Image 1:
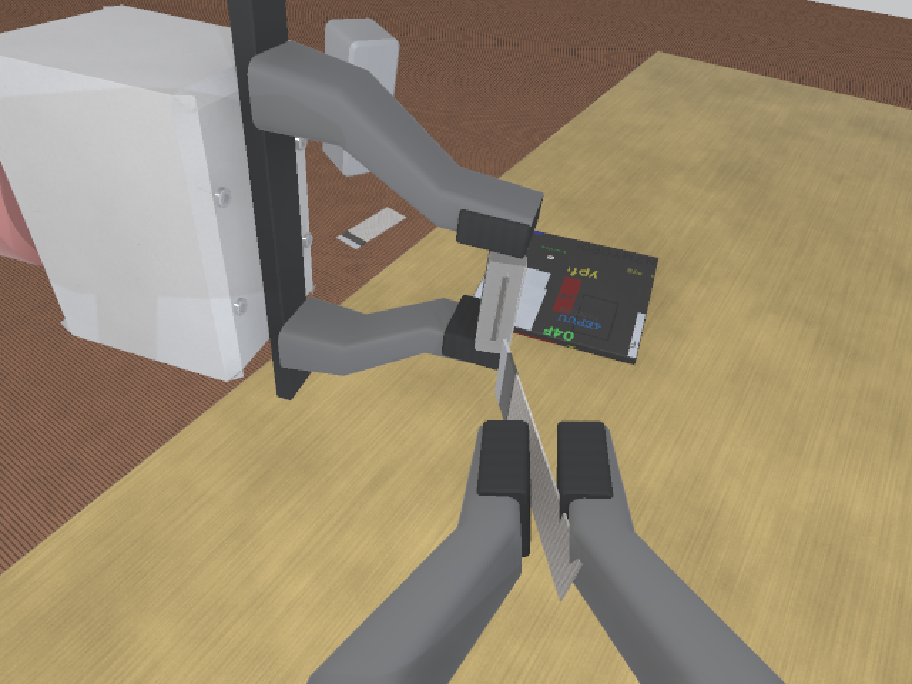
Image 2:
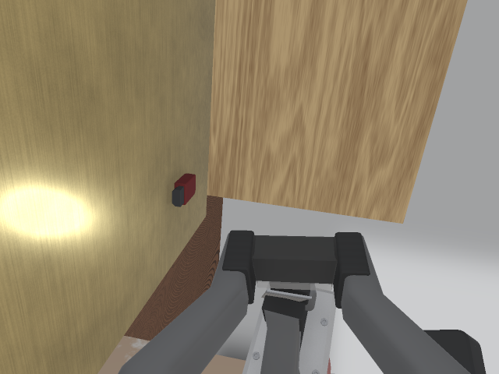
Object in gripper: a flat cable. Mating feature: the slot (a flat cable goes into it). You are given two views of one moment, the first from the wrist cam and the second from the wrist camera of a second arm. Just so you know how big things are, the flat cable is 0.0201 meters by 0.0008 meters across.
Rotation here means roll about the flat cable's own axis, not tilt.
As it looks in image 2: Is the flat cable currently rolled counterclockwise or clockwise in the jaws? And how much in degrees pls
10° counterclockwise
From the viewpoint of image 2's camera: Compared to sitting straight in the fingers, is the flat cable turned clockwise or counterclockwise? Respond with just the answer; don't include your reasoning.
Counterclockwise
